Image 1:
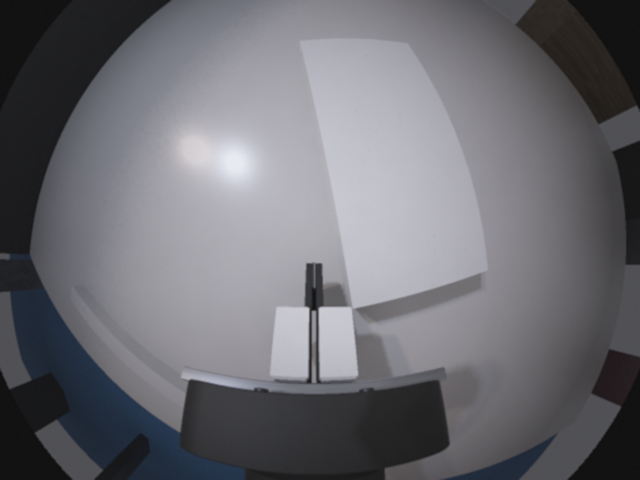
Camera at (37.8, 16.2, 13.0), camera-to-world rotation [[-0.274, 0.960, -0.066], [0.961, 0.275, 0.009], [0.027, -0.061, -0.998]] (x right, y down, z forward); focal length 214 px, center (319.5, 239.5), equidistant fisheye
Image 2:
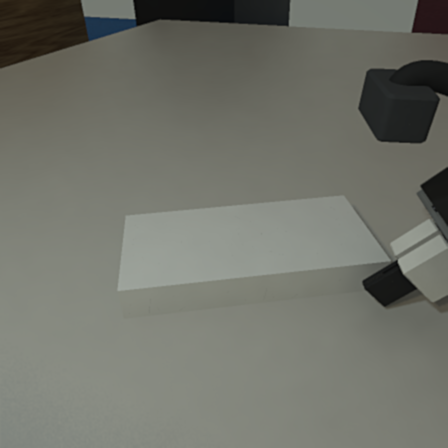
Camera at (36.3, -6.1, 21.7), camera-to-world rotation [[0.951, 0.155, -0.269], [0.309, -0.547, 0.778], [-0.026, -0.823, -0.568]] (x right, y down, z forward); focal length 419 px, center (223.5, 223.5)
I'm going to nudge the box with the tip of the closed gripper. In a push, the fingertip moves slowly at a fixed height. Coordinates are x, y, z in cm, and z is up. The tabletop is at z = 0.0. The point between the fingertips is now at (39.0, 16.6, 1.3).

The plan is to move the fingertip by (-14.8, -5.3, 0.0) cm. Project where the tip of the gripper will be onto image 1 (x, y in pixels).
(301, 62)

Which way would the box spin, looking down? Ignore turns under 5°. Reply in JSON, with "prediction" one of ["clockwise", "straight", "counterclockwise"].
{"prediction": "straight"}

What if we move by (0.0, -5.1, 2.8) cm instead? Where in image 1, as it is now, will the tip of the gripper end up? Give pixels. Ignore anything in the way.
(205, 248)

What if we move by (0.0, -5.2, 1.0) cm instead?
(221, 249)

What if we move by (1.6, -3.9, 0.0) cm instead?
(240, 283)
